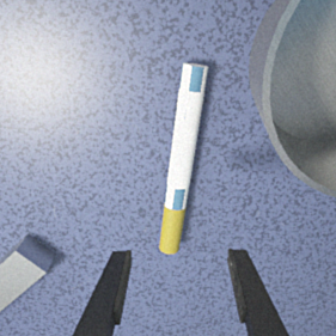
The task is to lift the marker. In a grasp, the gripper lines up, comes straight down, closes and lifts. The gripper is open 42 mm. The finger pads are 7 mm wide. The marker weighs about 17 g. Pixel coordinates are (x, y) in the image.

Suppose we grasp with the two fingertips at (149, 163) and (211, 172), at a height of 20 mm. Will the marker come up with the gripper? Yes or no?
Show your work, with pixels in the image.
Way in: clear.
Between the pads: nothing. They close 4 mm short of it.
Answer: No
